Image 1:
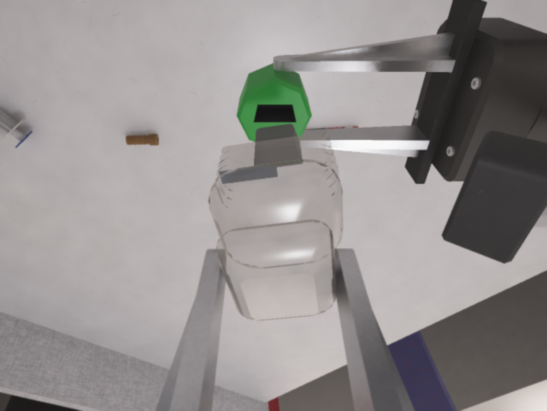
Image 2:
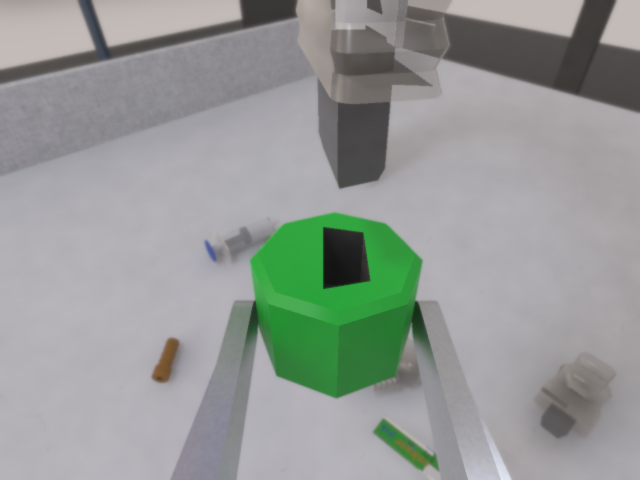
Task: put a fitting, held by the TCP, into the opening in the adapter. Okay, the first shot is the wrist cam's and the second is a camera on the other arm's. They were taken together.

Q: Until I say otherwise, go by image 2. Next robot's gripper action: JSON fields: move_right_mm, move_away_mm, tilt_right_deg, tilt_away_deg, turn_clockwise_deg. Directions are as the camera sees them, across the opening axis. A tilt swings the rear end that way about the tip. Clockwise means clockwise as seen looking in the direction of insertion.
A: {"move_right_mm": -0.2, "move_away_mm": 0.0, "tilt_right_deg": 1, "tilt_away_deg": 0, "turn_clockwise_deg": 9}

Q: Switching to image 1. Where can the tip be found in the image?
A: x=275, y=133

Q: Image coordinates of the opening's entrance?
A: x=275, y=113

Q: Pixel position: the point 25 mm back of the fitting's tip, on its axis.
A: x=276, y=165

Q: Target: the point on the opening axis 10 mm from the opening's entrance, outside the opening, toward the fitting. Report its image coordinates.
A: x=275, y=123

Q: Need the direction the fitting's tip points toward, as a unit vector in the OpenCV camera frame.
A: [-0.01, -0.64, 0.77]

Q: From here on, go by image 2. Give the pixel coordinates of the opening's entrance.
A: x=344, y=254

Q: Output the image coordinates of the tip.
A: x=349, y=165

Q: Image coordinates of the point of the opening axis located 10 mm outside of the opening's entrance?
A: x=346, y=213

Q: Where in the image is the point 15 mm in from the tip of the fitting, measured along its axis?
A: x=351, y=76

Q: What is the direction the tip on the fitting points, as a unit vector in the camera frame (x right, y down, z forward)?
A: [0.02, 0.81, 0.58]

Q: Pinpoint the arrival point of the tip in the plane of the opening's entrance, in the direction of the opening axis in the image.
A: x=345, y=254

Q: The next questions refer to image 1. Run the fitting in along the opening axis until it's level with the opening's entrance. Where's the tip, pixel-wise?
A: x=275, y=113
